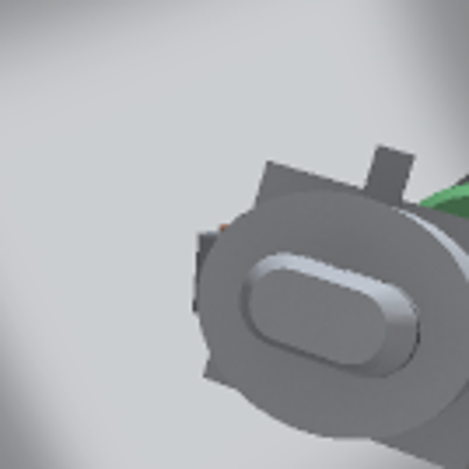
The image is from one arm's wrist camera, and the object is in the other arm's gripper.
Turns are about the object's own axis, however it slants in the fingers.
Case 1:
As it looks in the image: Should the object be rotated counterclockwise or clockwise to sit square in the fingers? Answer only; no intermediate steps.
Counterclockwise

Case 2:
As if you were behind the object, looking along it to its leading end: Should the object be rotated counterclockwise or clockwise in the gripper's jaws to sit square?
Clockwise

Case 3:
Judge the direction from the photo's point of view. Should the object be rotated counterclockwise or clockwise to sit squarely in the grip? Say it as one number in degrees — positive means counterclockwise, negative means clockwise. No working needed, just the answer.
+11
